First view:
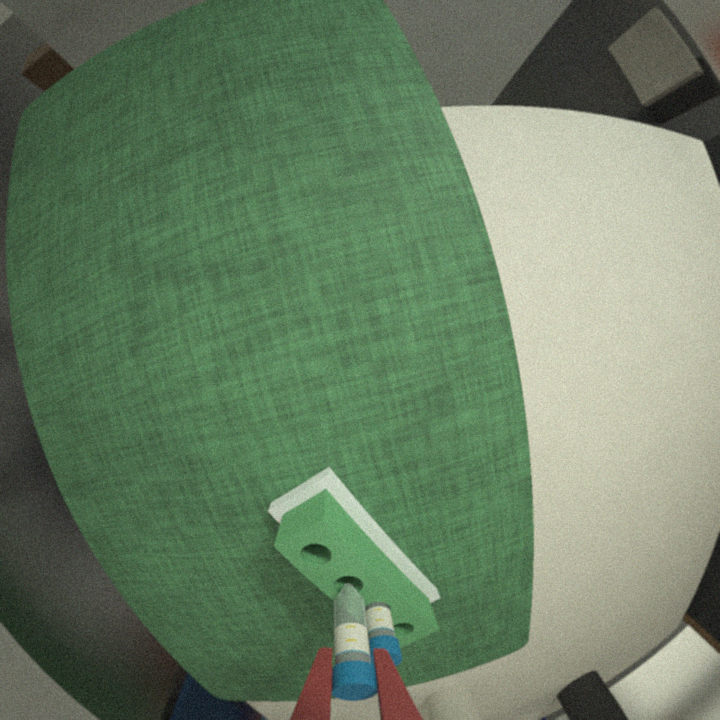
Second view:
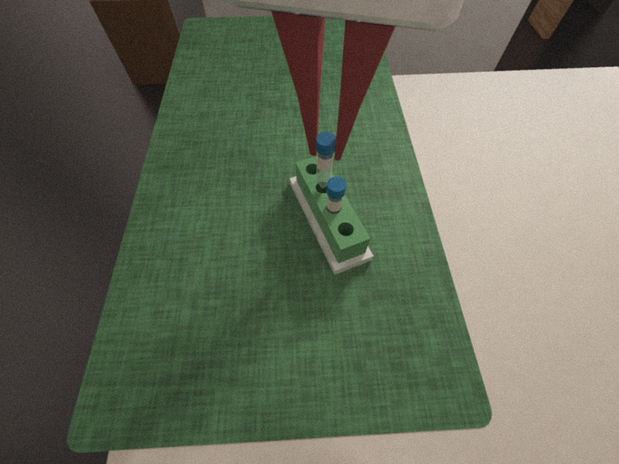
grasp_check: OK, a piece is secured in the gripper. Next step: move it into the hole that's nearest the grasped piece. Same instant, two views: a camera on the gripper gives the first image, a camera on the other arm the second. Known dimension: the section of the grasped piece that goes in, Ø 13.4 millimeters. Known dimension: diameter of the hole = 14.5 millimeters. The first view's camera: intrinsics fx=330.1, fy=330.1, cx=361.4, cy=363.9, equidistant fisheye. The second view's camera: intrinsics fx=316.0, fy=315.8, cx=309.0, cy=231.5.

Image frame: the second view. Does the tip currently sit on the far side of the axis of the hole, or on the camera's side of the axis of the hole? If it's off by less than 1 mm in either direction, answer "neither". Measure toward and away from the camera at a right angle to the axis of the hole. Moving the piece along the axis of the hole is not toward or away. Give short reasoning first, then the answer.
The second view: tip at [322, 187], hole at [322, 187]
The first view: tip at [348, 585], hole at [348, 585]
Let g be the gap along the axis, d the offset away from the second view's camera, and s the offset to the right in the second view
s ≈ -0.1 mm
In the second view it looks 0.4 mm out along the axis: 0.62 g + 0.78 d = 0.4
In the first view it looks -0.2 mm out along the axis: 0.71 g - 0.7 d - 0.09 s = -0.2
Solving: g = 0.1 mm, d = 0.4 mm
Answer: neither
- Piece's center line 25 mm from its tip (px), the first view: [350, 623]
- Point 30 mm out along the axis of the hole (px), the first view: [350, 631]
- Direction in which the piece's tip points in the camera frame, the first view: [-0.07, -0.12, 0.99]
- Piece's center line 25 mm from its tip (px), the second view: [324, 169]
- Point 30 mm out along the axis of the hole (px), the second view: [324, 166]
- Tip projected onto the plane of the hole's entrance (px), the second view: [322, 187]
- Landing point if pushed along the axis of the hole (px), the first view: [348, 585]
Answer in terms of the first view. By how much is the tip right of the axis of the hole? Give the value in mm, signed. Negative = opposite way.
-0.1
